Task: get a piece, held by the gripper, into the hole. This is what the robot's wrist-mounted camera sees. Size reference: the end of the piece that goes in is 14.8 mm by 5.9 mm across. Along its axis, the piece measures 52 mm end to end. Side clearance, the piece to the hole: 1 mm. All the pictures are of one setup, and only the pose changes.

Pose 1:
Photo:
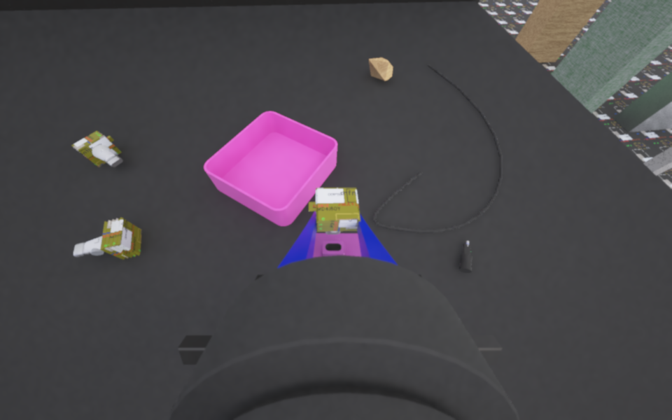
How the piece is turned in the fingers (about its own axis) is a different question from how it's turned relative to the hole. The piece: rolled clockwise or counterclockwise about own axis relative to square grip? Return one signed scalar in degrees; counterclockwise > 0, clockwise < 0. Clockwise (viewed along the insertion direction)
4
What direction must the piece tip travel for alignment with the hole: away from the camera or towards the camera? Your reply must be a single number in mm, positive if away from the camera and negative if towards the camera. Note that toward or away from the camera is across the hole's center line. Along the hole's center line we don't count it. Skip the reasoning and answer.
-5.4
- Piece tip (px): (332, 231)

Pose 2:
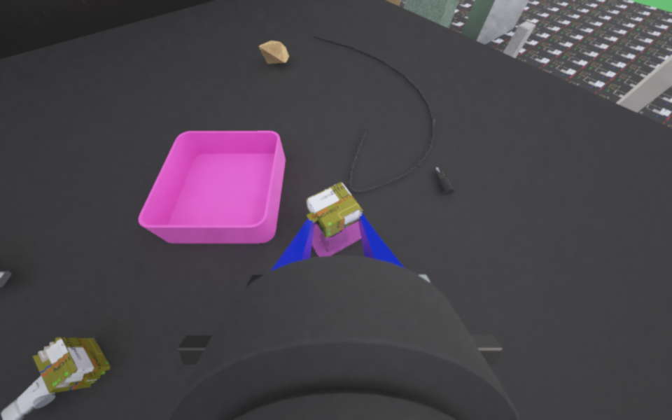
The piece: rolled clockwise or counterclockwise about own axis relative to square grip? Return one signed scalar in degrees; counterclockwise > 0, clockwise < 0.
31
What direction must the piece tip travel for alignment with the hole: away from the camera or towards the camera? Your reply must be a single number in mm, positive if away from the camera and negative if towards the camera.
0.9
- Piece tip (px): (334, 231)

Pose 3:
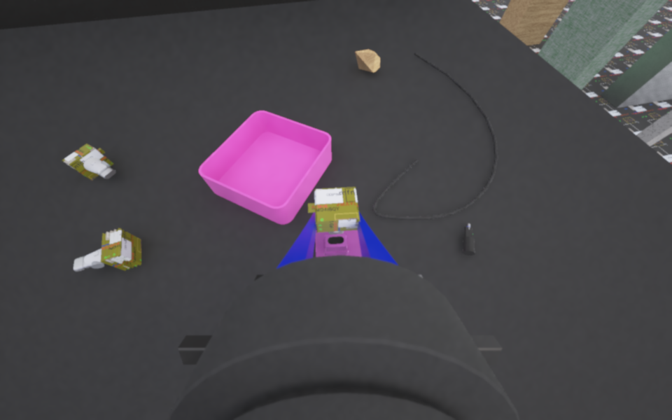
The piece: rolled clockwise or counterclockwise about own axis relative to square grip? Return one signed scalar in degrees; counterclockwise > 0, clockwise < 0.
4
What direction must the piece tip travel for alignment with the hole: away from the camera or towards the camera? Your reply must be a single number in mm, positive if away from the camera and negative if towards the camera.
0.0
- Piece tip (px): (336, 231)

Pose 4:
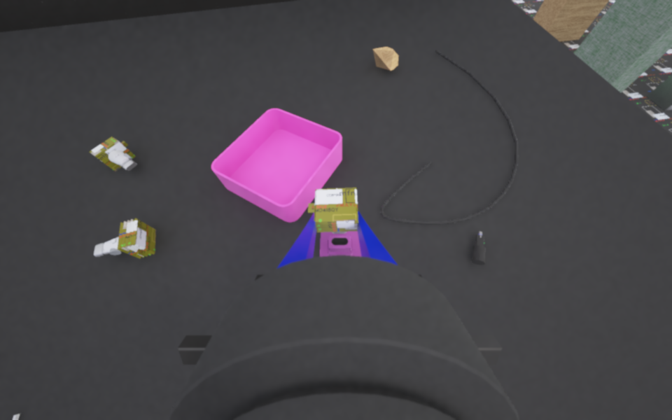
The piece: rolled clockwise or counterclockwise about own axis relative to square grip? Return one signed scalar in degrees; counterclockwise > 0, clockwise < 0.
0
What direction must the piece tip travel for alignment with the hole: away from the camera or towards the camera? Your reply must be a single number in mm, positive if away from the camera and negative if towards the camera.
-2.4
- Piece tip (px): (339, 231)
